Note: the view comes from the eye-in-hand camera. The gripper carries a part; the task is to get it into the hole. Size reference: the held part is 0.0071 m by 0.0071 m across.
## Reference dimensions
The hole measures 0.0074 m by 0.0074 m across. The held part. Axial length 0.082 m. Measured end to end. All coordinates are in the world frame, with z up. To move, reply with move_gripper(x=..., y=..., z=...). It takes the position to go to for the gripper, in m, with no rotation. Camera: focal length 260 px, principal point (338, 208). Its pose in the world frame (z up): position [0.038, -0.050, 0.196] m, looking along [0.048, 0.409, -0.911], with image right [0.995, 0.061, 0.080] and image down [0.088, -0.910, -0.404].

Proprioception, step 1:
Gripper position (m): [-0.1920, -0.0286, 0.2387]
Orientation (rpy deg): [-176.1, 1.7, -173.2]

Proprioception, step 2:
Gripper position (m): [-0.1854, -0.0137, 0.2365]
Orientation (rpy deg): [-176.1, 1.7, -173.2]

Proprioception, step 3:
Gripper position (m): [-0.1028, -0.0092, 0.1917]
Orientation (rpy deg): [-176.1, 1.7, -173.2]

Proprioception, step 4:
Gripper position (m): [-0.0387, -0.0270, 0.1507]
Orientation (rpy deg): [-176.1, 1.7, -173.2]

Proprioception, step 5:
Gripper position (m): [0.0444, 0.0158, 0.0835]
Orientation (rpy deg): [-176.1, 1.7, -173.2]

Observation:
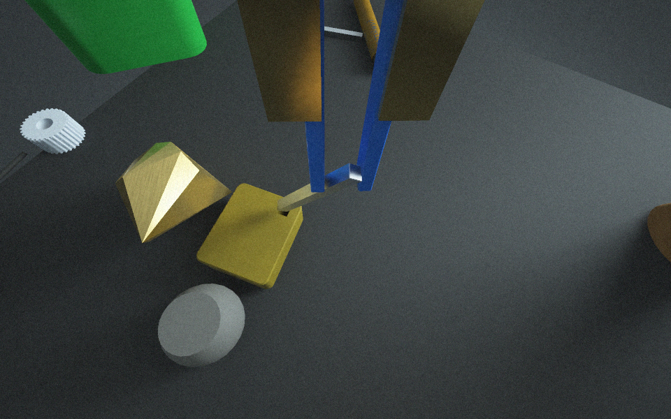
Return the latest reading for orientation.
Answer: [-176.1, 1.7, -173.2]

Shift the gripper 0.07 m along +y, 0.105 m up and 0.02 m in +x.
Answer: move_gripper(x=0.0644, y=0.0858, z=0.1885)

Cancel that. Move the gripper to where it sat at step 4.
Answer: move_gripper(x=-0.0387, y=-0.0270, z=0.1507)

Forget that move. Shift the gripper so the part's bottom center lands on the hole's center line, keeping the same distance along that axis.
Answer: move_gripper(x=0.0450, y=0.0158, z=0.0835)
